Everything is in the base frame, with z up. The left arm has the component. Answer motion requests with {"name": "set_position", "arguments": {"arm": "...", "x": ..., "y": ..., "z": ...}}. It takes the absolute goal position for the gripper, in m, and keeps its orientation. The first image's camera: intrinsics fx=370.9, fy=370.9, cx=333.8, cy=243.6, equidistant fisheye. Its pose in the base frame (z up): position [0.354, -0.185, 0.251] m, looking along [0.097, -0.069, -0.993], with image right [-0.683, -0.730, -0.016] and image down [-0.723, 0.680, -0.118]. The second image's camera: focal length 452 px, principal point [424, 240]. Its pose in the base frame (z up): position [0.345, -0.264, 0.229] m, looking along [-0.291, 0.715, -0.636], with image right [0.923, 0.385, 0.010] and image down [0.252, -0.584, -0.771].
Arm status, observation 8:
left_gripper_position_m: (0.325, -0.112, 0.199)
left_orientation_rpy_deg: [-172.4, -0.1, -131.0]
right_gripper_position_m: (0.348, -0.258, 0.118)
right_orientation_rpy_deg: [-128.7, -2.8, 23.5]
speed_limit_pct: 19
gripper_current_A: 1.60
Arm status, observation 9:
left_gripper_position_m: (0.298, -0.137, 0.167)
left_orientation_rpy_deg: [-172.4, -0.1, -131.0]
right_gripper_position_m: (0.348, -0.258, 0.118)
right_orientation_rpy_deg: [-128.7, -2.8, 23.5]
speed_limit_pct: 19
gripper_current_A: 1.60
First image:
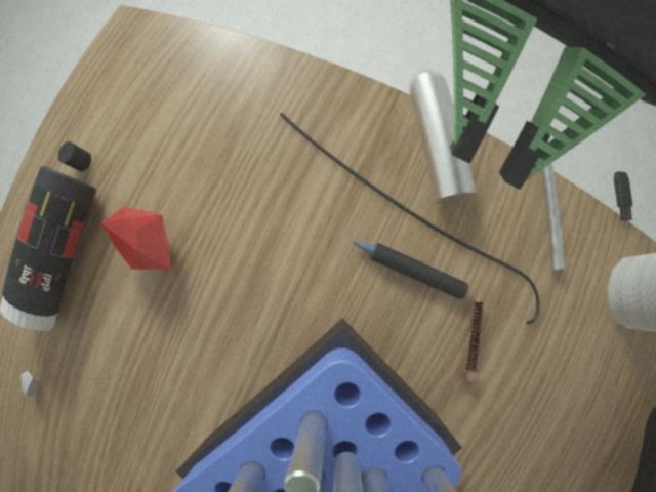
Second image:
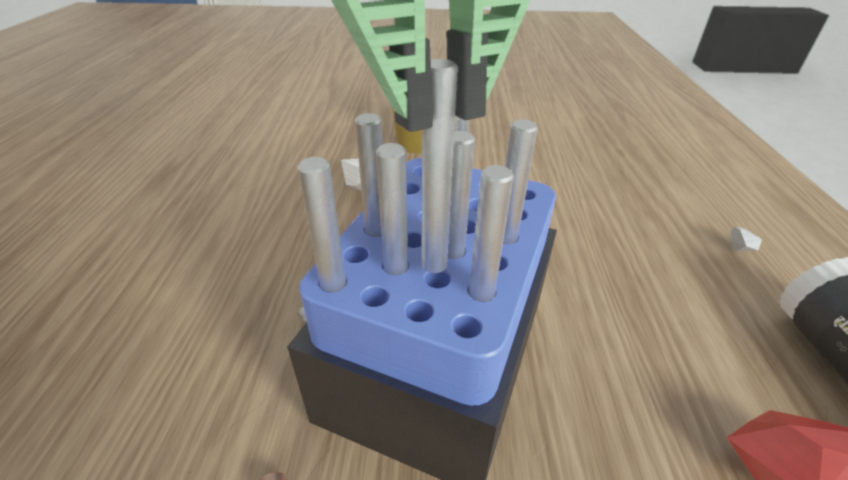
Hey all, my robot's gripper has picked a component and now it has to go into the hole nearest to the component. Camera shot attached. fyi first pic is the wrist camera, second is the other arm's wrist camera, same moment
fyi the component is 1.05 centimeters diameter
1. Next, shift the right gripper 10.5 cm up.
{"name": "set_position", "arguments": {"arm": "right", "x": 0.348, "y": -0.258, "z": 0.223}}

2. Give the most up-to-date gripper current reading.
1.60 A
